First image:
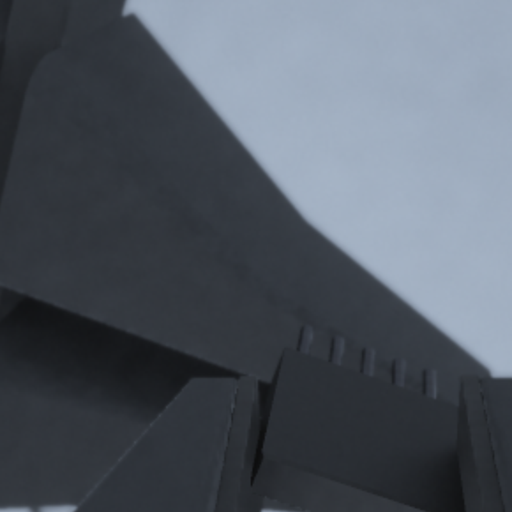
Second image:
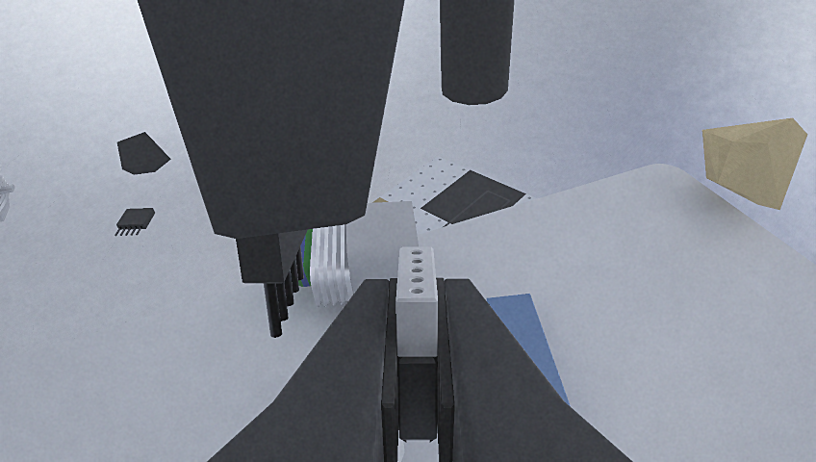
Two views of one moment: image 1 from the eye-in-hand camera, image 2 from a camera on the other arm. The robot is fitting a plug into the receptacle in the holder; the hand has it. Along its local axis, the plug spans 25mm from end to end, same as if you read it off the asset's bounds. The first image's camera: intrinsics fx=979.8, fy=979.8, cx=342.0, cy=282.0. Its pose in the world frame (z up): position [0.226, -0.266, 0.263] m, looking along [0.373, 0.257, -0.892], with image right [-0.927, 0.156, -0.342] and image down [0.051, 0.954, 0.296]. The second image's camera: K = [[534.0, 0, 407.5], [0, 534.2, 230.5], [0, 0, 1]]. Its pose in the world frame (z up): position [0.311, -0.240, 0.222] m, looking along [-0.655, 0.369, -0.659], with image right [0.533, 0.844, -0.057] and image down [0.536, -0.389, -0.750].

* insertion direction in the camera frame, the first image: [0.01, -0.48, 0.88]
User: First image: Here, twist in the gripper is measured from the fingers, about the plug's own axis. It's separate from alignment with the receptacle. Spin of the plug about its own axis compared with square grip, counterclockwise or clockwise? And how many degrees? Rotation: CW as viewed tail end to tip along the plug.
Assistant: clockwise, 21°
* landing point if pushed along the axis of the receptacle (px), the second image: [289, 307]
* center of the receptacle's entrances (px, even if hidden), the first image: [411, 491]
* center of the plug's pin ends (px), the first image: [368, 352]
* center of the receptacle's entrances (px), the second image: [416, 269]
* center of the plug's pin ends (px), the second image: [288, 303]
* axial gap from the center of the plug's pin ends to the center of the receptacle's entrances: 0.6 mm
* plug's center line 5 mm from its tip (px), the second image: [284, 269]
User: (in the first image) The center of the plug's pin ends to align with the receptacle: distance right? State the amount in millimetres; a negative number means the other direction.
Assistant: 4.0
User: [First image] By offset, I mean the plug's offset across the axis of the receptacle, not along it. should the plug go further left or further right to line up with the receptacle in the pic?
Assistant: further right
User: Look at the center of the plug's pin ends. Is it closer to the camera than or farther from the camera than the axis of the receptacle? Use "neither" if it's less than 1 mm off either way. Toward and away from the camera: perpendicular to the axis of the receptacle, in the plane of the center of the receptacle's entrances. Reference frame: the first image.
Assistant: closer
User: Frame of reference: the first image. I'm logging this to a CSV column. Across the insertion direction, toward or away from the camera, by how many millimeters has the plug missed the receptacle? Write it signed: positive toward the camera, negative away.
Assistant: 20.0
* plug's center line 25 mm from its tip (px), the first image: [356, 506]
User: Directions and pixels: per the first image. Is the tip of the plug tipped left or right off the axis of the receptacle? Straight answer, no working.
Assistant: right
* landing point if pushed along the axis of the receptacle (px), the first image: [368, 349]
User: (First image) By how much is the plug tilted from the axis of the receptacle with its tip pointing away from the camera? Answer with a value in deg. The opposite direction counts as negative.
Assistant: 1
